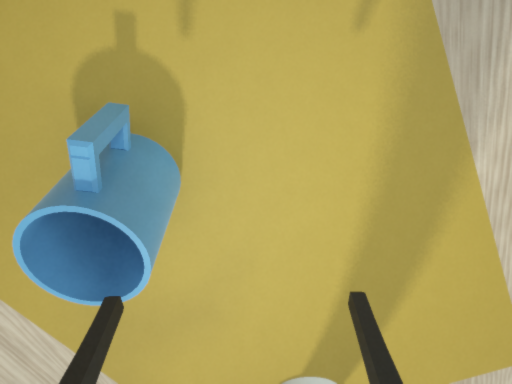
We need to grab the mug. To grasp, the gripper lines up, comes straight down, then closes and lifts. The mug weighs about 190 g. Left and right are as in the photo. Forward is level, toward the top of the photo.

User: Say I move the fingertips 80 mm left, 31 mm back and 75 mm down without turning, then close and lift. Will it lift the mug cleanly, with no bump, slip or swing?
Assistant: Yes

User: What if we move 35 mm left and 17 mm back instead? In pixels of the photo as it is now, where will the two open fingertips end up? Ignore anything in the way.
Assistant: [46, 329] and [259, 325]

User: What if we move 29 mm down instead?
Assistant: [141, 252] and [334, 249]

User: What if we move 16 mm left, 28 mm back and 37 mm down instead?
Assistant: [124, 281] and [294, 278]

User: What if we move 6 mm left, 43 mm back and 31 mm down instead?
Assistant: [145, 311] and [312, 308]

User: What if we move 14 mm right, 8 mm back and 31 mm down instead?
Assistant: [173, 262] and [360, 259]
